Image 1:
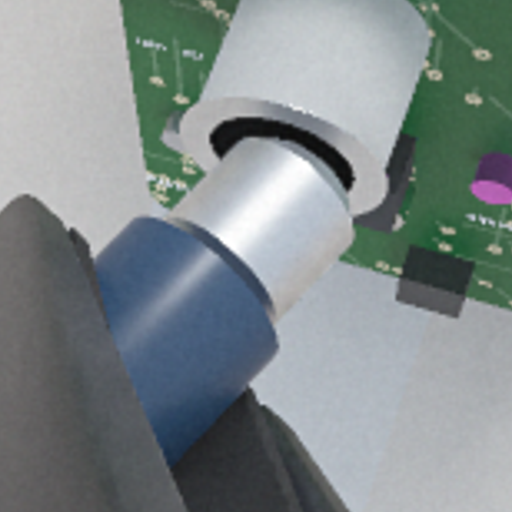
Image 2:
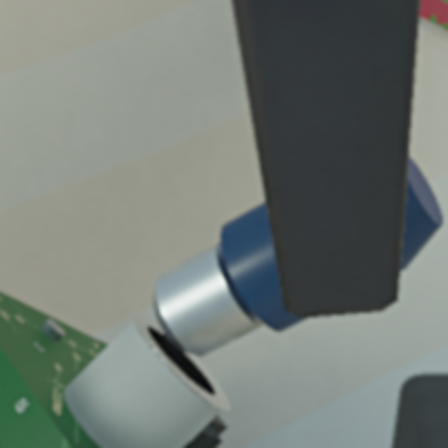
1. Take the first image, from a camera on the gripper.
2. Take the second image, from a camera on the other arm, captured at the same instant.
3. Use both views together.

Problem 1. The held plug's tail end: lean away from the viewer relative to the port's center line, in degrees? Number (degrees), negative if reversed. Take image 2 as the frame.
-14

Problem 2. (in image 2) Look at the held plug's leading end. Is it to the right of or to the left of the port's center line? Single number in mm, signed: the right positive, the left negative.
-5.0

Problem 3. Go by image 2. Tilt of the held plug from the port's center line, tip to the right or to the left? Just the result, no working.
left

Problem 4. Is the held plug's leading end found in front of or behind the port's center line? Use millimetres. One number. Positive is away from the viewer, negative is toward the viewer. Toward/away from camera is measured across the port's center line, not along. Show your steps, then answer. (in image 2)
Image 2: tip at (171, 320), port at (181, 360)
Image 1: tip at (307, 180), port at (281, 159)
Let g be the gap along the axis, d the offset away from image 2's camera, and s the offset to the right in image 2
s ≈ -5.0 mm
In image 2 it looks 3.0 mm out along the axis: 0.98 g + 0.18 d = 3.0
In image 1 it looks 2.7 mm across the axis (right is positive): 0.64 d - 0.76 s = 2.7
Solving: g = 3.4 mm, d = -1.7 mm
=> -1.7
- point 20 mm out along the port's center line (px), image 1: (205, 353)
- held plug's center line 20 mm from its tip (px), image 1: (154, 338)
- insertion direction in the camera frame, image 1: [0.39, -0.88, 0.28]
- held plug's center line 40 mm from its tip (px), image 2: (421, 188)
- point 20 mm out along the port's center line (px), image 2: (280, 261)
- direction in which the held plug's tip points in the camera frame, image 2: [-0.80, 0.46, 0.39]
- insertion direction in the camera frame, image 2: [-0.69, 0.71, 0.15]
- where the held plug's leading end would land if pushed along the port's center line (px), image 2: (154, 337)
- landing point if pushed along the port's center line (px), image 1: (320, 147)

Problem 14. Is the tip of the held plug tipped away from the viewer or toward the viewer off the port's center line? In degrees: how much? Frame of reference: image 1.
0°
